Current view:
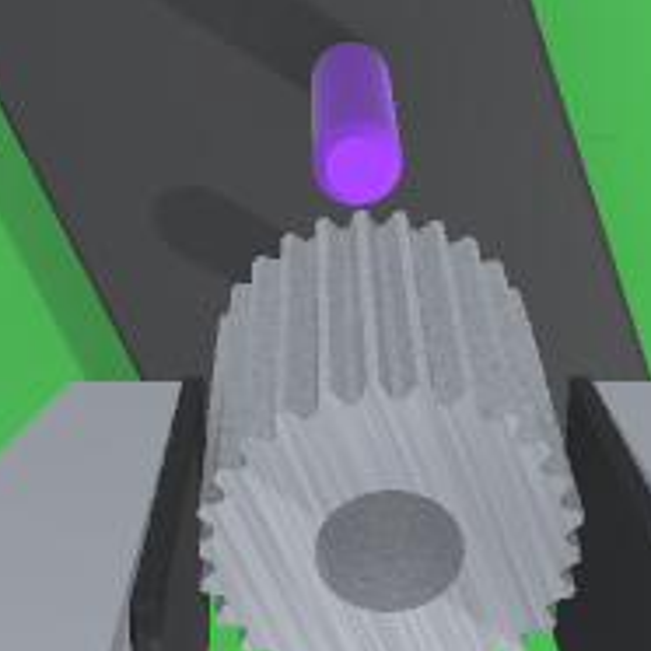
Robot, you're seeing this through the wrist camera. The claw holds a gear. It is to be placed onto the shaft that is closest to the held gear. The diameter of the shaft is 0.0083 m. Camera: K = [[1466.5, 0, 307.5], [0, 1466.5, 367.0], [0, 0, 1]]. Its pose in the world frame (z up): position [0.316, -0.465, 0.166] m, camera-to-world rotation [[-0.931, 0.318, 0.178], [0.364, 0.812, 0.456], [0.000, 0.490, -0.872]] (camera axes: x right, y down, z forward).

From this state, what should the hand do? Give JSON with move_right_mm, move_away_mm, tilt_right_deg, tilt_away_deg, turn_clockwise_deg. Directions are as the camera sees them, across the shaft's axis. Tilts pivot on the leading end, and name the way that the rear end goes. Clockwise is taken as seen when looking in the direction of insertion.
{"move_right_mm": -0.1, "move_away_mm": 0.1, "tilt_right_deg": 0, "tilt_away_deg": 0, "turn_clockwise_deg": 0}

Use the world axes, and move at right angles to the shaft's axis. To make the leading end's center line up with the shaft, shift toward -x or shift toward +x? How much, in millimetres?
0 mm

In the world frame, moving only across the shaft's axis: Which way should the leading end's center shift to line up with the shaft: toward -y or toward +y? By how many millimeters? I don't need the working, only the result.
0 mm

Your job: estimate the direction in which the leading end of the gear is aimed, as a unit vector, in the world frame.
[0.00, 0.00, -1.00]

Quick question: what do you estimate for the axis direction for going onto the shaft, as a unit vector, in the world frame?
[0.00, 0.00, -1.00]
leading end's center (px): x=373, y=355
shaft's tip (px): x=357, y=167
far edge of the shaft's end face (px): x=359, y=198
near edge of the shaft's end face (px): x=354, y=136
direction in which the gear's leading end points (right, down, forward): [0.00, -0.49, 0.87]
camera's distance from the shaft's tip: 13.7 cm
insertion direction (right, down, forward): [0.00, -0.49, 0.87]
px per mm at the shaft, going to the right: 10.8
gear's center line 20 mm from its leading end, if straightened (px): x=386, y=518
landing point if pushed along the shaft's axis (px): x=358, y=166
